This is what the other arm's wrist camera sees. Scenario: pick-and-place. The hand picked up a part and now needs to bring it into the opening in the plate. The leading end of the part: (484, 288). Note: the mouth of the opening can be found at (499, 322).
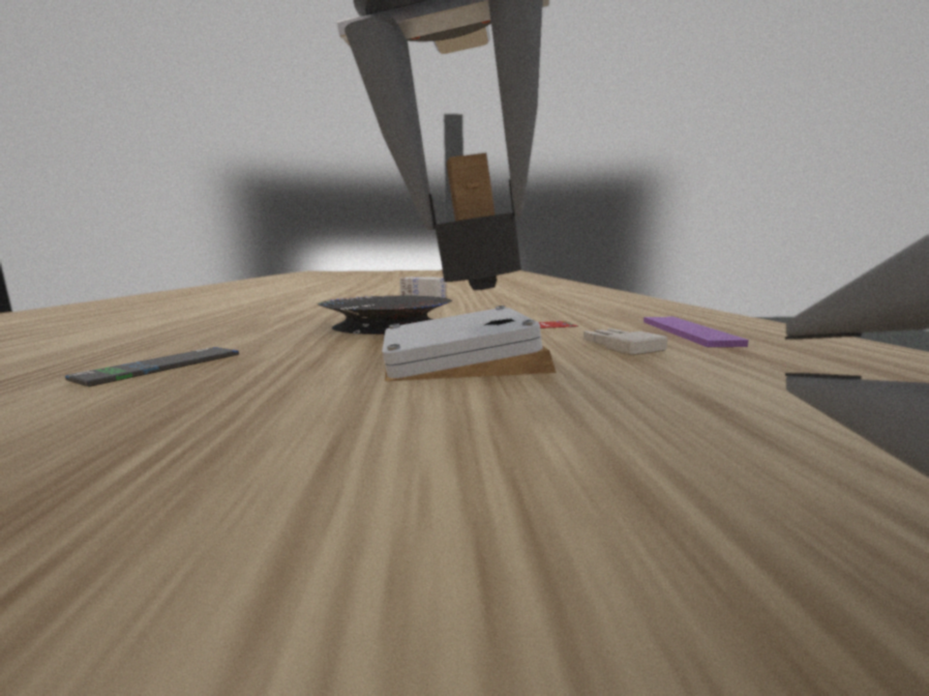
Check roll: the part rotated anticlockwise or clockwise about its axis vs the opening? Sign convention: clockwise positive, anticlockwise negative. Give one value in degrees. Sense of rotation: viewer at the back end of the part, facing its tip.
0
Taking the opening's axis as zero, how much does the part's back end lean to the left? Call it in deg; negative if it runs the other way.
0
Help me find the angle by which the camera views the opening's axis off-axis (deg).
80
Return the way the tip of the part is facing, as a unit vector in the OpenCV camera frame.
[0.15, 0.96, 0.24]
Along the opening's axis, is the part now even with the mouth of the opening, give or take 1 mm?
no
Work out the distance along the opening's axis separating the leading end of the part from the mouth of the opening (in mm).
17.9
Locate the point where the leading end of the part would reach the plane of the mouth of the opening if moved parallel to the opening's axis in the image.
(489, 323)
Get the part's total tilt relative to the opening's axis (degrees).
0
